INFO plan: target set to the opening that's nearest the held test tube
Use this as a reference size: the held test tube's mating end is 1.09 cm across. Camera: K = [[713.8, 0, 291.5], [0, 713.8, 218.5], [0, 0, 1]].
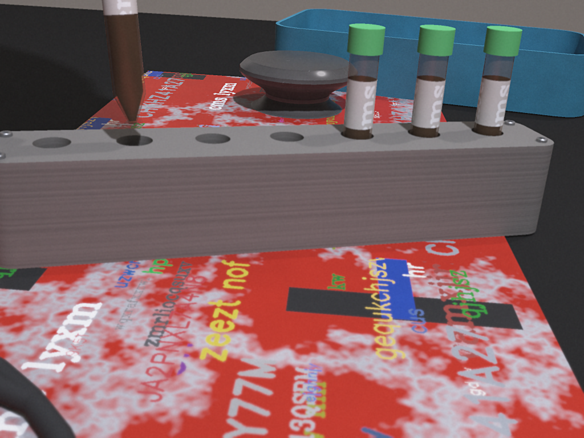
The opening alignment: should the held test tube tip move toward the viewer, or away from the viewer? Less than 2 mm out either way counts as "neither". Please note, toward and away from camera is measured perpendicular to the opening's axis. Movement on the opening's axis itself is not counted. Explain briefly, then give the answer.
Tip at [132, 123], opening at [134, 140]
Gap along the axis ≈ 7.8 mm
Pushed straight in, it lands at [133, 144]
Its miss has a component of 4.3 px toward the viewer
Scale that way ≈ 0.86 px/mm
Offset = 4.3 / 0.86 = 5.0 mm
=> Away
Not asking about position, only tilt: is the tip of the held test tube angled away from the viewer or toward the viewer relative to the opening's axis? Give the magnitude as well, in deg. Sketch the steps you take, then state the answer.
If it were straight, the held test tube would be seen about 74° from end-on
It's seen about 81° from end-on
Its top leans 81 - 74 = 7° away from the viewer, so its tip points toward the viewer
=> 7° toward
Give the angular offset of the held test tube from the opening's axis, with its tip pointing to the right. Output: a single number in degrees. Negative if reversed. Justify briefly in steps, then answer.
Tip at [132, 123]
30 mm back along its center line: [122, 33]
If it were straight, that would be at [129, 34]
The difference has a component of 6.7 px to the left
At about 3.11 px/mm, that's 6.7 / 3.11 = 2.2 mm
Its top leans asin(2.2 / 30) = 4° that way, so its tip points to the right
=> 4
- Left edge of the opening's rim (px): [116, 140]
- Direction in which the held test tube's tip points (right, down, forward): [0.04, 0.95, 0.30]
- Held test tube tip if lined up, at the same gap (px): [133, 119]
